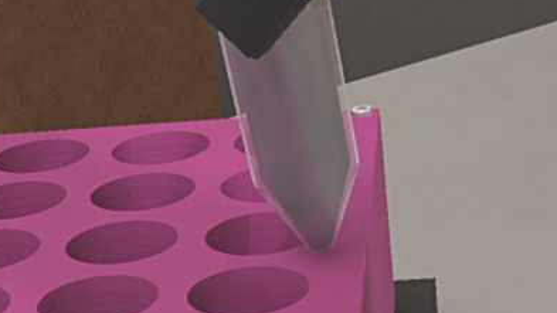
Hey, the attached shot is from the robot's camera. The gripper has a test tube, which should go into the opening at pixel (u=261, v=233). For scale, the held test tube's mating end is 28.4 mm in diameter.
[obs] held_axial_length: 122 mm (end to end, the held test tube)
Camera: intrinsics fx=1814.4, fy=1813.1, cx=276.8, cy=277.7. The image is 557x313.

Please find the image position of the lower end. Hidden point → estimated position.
(321, 245)

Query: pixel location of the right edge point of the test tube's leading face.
(334, 242)

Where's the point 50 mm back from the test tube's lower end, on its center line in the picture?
(289, 90)

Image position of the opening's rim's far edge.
(260, 212)

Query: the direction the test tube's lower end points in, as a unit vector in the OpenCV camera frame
[0.18, 0.77, 0.61]

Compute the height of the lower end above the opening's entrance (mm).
1 mm

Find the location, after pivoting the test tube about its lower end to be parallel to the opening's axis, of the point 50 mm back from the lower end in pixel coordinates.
(303, 68)

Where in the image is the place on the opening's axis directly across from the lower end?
(261, 229)

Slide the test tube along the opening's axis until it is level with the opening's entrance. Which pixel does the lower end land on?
(321, 248)

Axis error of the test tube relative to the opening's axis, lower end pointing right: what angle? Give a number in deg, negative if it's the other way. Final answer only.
+5.1

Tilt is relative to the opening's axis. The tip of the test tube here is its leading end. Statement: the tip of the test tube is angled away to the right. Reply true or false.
true

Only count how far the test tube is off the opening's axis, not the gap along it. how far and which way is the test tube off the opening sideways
16 mm right

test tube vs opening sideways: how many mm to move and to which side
16 mm, left

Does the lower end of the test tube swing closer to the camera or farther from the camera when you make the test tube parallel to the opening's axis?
Closer

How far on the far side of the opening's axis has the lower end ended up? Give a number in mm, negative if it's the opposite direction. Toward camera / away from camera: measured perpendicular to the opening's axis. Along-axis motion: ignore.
-16

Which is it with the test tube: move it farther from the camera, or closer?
Move it farther from the camera, 16 mm.
